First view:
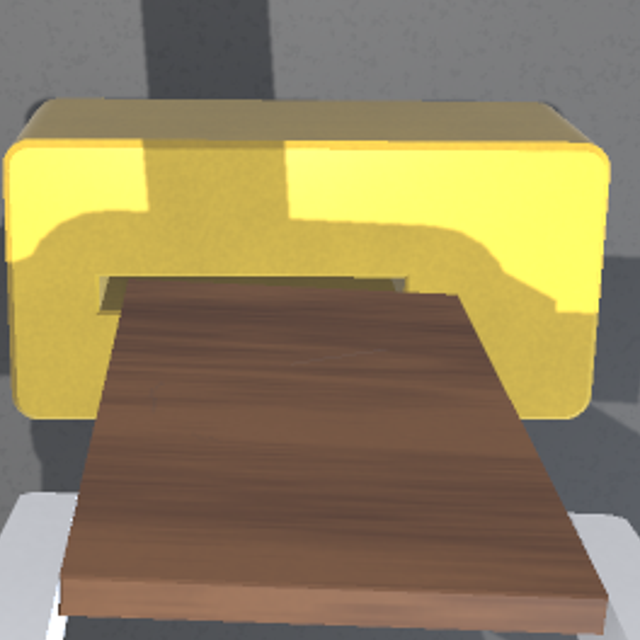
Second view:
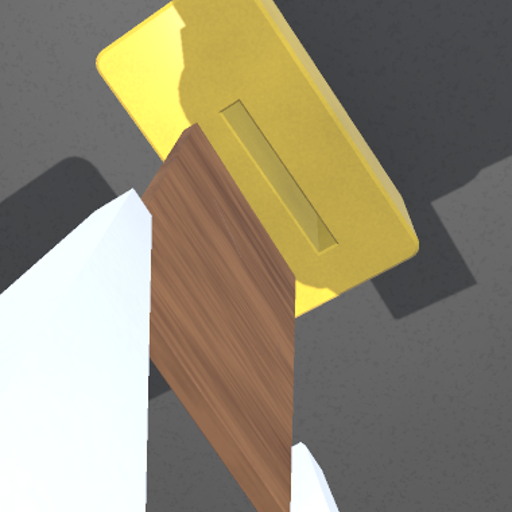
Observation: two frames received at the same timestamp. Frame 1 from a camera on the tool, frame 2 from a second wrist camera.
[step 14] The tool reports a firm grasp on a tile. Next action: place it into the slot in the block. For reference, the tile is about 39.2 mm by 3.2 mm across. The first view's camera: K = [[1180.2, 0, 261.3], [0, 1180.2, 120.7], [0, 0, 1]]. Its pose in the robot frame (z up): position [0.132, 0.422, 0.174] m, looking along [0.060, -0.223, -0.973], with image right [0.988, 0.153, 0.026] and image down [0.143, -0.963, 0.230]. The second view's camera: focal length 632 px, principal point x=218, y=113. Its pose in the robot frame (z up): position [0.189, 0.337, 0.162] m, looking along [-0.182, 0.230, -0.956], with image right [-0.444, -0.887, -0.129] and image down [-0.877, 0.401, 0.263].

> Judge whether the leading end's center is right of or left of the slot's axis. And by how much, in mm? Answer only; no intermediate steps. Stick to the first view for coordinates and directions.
right, 5.0 mm
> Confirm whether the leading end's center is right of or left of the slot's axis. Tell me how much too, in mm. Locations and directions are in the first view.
right, 5.0 mm
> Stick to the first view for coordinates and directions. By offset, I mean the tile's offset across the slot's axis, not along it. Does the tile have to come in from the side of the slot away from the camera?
No
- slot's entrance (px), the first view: x=252, y=294
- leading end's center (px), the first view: x=292, y=298
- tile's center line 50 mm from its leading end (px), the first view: x=326, y=540
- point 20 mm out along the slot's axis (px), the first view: x=255, y=358
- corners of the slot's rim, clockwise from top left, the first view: x=98, y=277, x=405, y=278, x=403, y=312, x=99, y=311
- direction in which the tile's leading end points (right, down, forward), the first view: [-0.03, -0.23, 0.97]
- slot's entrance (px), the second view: x=279, y=179
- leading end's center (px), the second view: x=241, y=204
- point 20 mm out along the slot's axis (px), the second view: x=276, y=216
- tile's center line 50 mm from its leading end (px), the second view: x=204, y=358
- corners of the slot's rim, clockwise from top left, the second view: x=221, y=112, x=238, y=101, x=336, y=244, x=318, y=253
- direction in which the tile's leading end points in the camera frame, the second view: [0.13, -0.26, 0.96]
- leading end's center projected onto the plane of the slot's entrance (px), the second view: x=247, y=176
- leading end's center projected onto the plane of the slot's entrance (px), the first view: x=286, y=253
